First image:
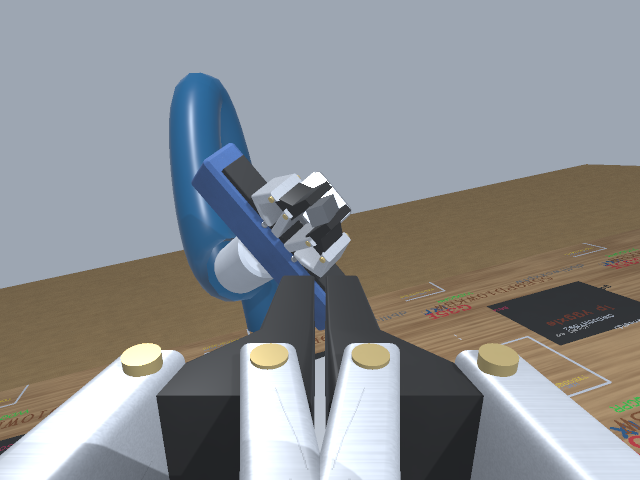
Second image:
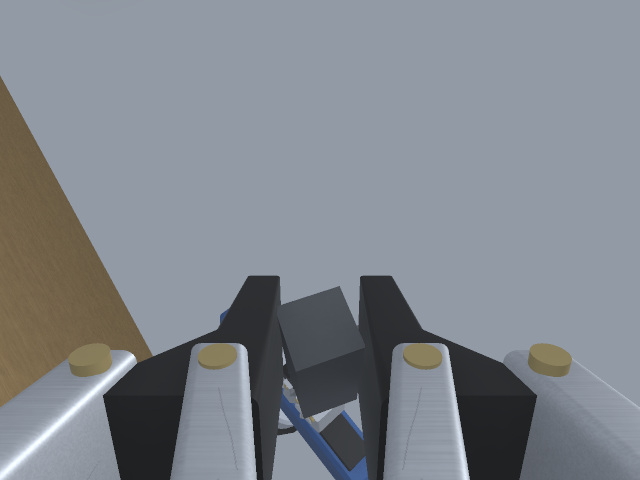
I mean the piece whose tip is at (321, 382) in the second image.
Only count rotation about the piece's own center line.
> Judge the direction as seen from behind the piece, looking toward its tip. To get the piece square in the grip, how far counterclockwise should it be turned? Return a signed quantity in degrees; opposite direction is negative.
-20
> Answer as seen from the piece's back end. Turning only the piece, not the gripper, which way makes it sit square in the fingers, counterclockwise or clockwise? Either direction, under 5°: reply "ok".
clockwise
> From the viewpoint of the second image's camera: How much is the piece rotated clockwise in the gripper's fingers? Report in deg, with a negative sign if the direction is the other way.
-20
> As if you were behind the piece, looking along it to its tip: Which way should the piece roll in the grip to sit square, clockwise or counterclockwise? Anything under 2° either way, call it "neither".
clockwise
